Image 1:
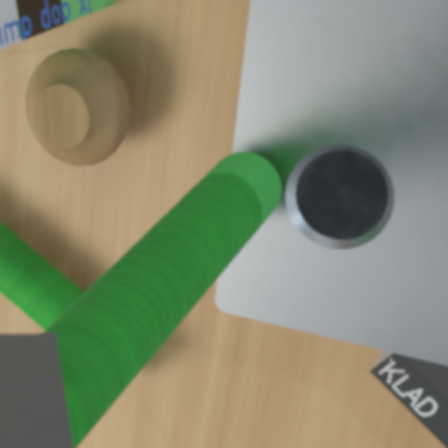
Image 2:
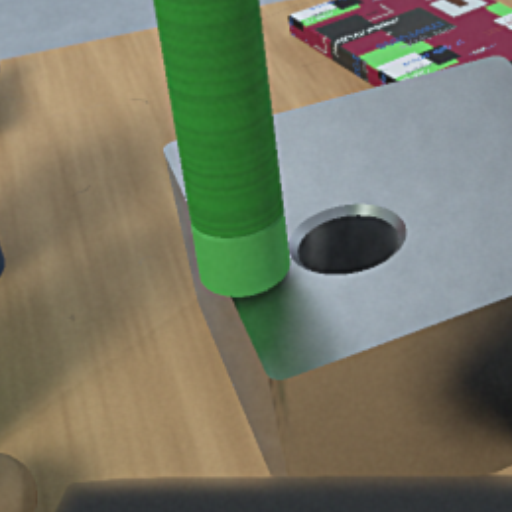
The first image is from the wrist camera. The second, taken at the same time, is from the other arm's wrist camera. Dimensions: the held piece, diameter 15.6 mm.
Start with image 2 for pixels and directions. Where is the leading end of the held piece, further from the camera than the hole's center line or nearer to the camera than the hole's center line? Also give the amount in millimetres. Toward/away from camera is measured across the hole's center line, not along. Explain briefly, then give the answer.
Image 2: leading end at [246, 271], hole at [347, 238]
Image 1: leading end at [246, 186], hole at [338, 198]
Let g be the gap along the axis, d the offset away from image 2's camera, and s the offset to the right in image 2
s ≈ -18.7 mm
In image 2 it looks -2.9 mm out along the axis: 0.81 g + 0.59 d + 0.03 s = -2.9
In image 1 it looks 10.4 mm out along the axis: 0.39 g - 0.86 d - 0.32 s = 10.4
Solving: g = 0.6 mm, d = -4.8 mm
Answer: 4.8 mm nearer
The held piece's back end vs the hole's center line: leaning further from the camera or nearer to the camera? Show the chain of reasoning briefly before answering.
Leading end at [246, 271]
50 mm back along its center line: [211, 28]
If it were straight, that would be at [197, 24]
The difference has a component of 5.3 px nearer to the camera
At about 2.68 px/mm, that's 5.3 / 2.68 = 2.0 mm
Its back end leans asin(2.0 / 50) = 2° that way, so its leading end points further from the camera
Answer: nearer
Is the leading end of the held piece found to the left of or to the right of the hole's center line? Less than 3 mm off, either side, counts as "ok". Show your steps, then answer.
Leading end at [246, 271], hole at [347, 238]
Gap along the axis ≈ 0.5 mm
Pushed straight in, it lands at [246, 274]
Its miss has a component of 106.0 px to the left
Scale that way ≈ 5.66 px/mm
Offset = 106.0 / 5.66 = 18.7 mm
Answer: left
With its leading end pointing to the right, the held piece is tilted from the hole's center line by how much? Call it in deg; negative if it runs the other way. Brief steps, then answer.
Leading end at [246, 271]
50 mm back along its center line: [211, 28]
If it were straight, that would be at [197, 24]
The difference has a component of 13.7 px to the right
At about 6.64 px/mm, that's 13.7 / 6.64 = 2.1 mm
Its back end leans asin(2.1 / 50) = 2° that way, so its leading end points to the left
Answer: -2
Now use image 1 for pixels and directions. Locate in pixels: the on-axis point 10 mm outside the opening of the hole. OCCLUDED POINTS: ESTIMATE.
[324, 213]
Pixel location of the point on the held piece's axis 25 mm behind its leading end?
[205, 230]
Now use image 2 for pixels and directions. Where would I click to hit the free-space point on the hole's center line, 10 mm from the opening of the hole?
[341, 194]
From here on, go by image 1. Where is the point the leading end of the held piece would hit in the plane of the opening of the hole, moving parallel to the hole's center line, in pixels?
[247, 185]
